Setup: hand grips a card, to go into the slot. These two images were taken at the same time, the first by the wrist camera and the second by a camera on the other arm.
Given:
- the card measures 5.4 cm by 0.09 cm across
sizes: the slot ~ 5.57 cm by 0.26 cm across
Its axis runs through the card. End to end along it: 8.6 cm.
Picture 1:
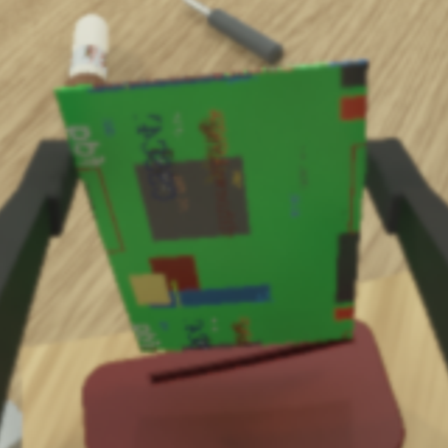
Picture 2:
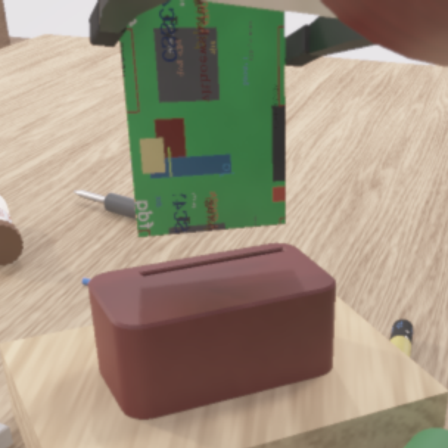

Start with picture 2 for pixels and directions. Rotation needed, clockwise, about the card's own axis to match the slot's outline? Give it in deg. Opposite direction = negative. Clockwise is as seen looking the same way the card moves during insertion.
-8.4

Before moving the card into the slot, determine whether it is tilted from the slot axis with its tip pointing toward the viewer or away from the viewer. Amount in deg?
Toward, 3.9 deg

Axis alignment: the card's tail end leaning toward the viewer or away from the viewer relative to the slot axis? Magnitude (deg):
Away, 3.9 deg

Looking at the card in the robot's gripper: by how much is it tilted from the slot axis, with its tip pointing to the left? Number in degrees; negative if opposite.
-0.2

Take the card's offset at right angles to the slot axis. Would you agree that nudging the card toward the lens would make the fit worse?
Yes
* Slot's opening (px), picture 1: (251,360)
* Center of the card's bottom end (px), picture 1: (246,345)
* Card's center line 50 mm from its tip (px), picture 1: (228,217)
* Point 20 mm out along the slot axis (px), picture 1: (246,325)
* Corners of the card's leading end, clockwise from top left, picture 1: (146,349), (347,334), (347,337), (145,352)
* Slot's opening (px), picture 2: (215,261)
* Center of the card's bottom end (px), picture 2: (213,230)
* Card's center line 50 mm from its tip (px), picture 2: (206,83)
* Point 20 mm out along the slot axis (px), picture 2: (213,209)
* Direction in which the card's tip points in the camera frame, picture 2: [-0.02, 0.87, 0.49]
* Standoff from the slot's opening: 12.7 mm
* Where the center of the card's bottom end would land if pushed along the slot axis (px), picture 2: (215,263)
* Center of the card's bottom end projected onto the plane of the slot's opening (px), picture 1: (249,366)
